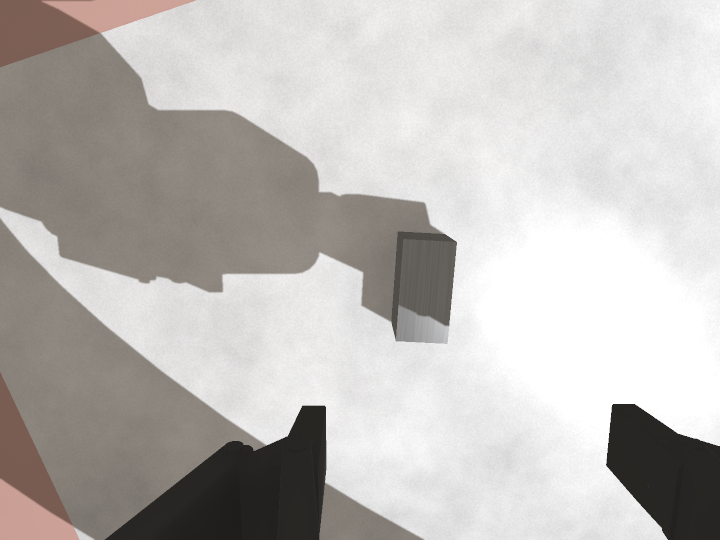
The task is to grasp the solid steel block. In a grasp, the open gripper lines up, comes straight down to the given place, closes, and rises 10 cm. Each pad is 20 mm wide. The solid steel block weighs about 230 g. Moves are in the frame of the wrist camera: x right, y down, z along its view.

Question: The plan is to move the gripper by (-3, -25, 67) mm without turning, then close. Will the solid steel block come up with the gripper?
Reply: No.

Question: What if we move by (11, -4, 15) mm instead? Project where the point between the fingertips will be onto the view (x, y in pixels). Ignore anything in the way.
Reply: (493, 408)

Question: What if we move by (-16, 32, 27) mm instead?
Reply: (404, 503)
